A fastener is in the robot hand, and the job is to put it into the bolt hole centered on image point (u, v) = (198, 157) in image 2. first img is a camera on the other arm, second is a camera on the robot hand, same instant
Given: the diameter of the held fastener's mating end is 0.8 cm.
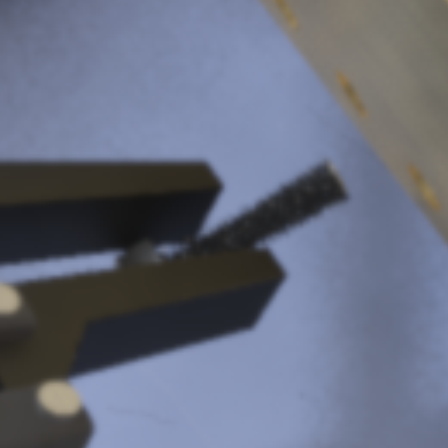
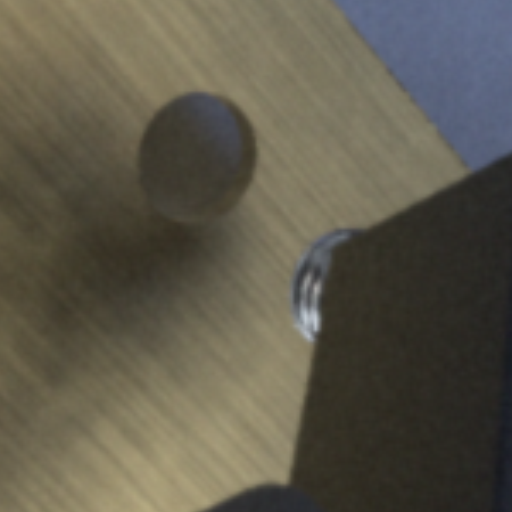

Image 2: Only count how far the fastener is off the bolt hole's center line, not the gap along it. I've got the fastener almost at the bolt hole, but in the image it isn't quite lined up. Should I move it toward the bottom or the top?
top
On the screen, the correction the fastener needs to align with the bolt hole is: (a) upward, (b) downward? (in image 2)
(a) upward
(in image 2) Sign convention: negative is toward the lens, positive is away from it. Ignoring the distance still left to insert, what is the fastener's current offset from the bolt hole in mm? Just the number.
7
